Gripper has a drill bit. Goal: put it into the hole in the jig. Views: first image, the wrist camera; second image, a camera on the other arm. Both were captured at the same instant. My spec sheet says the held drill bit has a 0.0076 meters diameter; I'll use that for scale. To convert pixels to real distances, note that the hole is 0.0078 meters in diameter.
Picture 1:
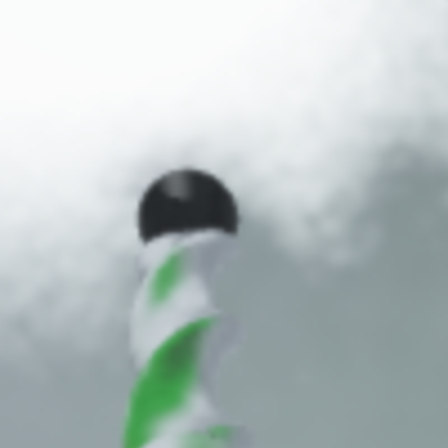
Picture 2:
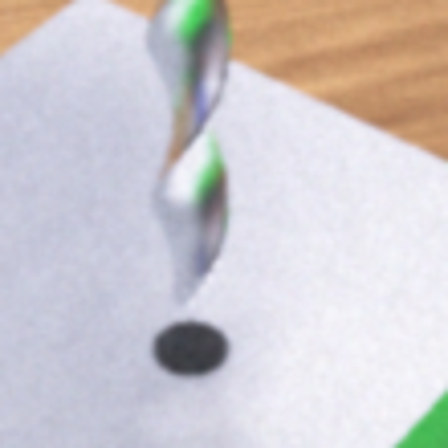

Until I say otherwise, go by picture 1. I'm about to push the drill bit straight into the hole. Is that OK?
Yes. It's lined up and straight, so slide it straight in.
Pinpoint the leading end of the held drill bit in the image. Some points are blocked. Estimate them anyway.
(188, 254)
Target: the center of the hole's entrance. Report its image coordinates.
(187, 219)
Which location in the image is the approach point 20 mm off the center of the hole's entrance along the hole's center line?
(188, 298)
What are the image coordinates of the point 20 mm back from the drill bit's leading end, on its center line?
(188, 344)
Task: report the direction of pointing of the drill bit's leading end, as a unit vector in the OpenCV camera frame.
[0.00, -0.06, 1.00]
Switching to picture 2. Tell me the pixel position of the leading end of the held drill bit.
(190, 280)
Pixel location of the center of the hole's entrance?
(190, 348)
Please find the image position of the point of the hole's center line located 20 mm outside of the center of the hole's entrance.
(189, 199)
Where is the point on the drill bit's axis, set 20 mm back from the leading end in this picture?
(189, 121)
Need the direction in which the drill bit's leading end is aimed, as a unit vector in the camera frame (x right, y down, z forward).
[-0.01, 0.75, 0.66]
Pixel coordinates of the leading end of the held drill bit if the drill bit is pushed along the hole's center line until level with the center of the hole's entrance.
(190, 348)
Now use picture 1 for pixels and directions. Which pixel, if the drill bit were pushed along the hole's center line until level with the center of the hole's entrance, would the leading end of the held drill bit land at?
(187, 219)
